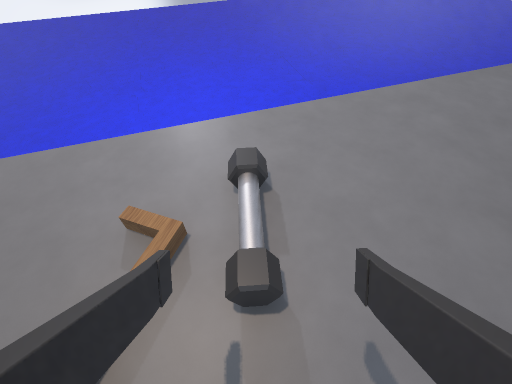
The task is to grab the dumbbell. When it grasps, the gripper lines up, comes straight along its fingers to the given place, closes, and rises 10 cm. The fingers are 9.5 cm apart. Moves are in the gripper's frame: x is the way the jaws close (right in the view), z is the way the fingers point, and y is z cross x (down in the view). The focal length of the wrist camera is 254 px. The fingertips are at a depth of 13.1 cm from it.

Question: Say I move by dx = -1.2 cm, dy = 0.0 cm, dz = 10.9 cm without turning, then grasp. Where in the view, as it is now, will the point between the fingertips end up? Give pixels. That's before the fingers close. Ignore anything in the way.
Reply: [249, 219]

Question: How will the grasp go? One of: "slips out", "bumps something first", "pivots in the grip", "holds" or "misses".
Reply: slips out

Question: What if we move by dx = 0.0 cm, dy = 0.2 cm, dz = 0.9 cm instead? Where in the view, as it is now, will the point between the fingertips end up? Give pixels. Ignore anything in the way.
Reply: [262, 265]

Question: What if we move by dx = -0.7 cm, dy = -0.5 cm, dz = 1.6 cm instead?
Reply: [250, 249]

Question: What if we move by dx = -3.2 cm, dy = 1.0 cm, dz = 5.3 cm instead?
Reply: [218, 251]

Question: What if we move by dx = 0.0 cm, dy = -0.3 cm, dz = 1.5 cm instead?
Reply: [262, 253]
